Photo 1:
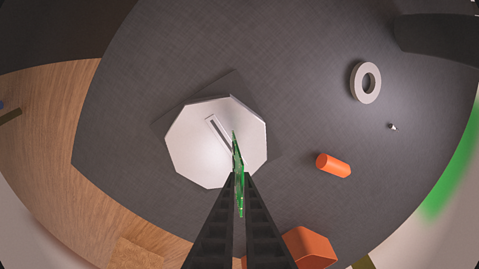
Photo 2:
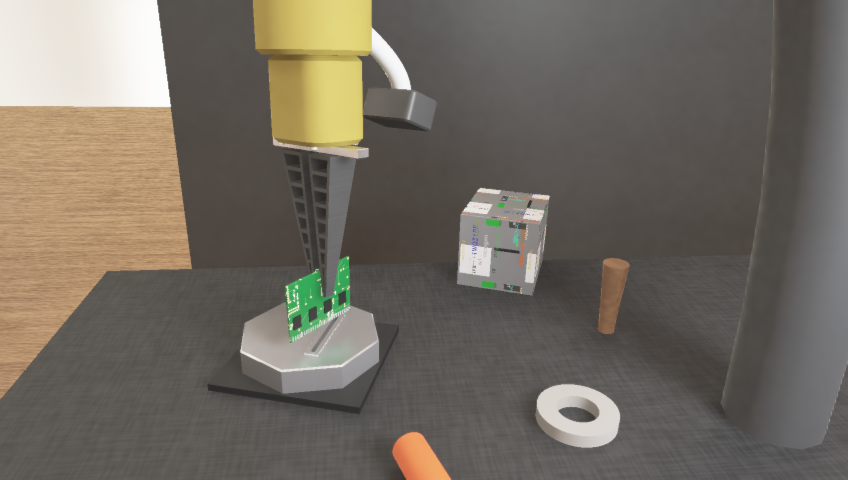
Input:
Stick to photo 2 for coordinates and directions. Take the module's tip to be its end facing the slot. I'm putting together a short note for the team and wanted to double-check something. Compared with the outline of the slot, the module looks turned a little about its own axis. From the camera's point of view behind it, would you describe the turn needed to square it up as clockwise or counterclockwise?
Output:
Counterclockwise

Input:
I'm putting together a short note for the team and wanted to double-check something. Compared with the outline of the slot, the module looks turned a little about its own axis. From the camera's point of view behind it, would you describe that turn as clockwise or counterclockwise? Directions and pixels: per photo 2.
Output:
Clockwise

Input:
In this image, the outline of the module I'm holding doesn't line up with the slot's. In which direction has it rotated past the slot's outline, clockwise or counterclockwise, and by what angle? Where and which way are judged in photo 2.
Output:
Clockwise, 30°.

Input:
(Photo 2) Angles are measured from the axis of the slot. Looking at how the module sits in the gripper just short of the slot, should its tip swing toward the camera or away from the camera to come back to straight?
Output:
Its tip should swing 7° toward the camera.

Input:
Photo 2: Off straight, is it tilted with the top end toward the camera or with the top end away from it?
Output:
Top toward

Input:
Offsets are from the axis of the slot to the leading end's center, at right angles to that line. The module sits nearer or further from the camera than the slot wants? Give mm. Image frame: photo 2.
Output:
Nearer, 8.6 mm.

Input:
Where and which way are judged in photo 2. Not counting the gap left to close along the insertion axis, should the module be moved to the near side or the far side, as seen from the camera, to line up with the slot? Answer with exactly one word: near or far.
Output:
far

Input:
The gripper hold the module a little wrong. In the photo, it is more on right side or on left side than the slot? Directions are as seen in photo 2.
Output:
Left side

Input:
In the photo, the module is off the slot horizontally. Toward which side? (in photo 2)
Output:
The left side

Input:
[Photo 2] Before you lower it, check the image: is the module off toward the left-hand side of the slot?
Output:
Yes
